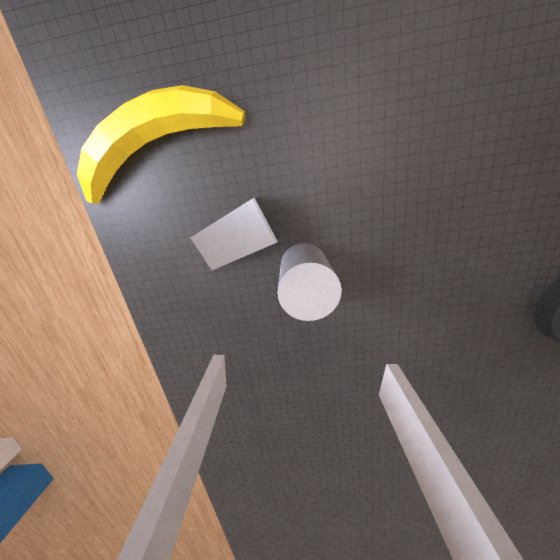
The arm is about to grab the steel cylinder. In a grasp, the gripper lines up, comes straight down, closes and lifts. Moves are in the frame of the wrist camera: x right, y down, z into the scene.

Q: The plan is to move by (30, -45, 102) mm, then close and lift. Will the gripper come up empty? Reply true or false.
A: true
